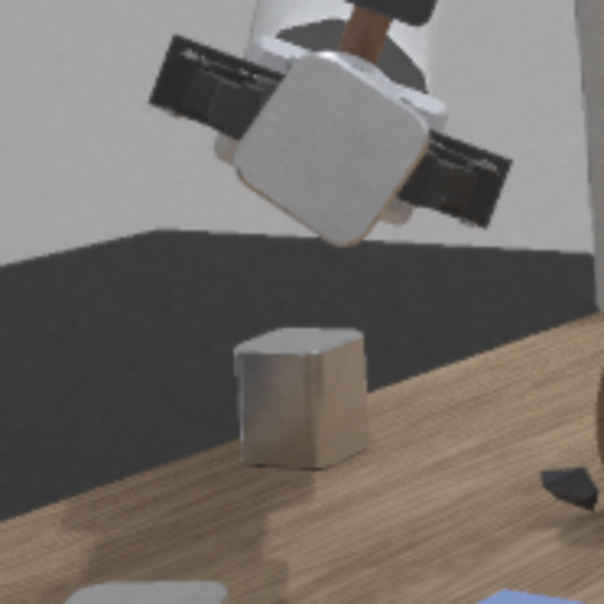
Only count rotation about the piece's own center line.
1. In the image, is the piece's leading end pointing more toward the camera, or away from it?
toward
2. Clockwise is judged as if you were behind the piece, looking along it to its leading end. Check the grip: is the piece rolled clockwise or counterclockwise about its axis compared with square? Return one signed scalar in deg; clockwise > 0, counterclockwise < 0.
-14
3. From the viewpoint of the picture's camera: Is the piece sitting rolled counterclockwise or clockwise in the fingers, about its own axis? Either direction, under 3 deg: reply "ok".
clockwise
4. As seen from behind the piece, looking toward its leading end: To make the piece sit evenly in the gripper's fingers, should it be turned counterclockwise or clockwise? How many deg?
clockwise, 14 deg
